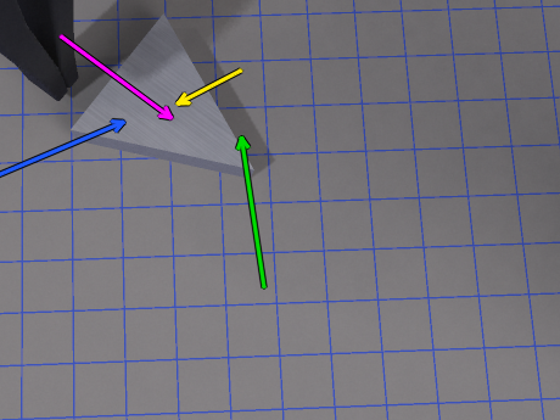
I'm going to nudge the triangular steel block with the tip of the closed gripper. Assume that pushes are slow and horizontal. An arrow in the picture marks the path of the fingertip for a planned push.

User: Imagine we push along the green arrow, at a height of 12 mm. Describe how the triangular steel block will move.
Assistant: It slides, and turns counterclockwise by about 25° (seen from above).
